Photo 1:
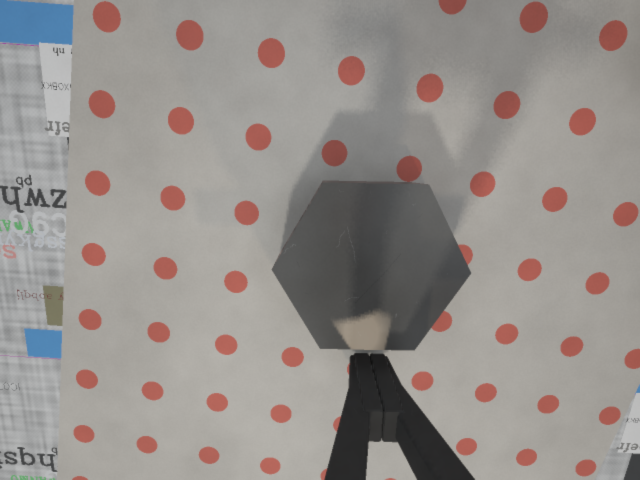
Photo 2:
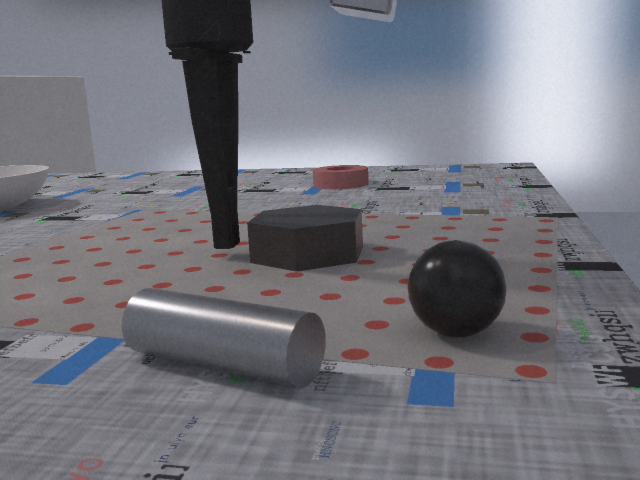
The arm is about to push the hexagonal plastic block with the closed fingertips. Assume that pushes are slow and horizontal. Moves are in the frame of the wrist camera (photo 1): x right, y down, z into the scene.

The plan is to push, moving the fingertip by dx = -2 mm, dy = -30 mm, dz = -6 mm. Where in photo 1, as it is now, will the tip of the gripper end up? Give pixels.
[365, 308]

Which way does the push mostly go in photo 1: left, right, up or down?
up

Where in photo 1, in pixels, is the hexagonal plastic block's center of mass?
[366, 262]

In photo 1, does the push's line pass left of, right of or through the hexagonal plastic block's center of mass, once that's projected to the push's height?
Through it

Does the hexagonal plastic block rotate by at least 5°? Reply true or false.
false
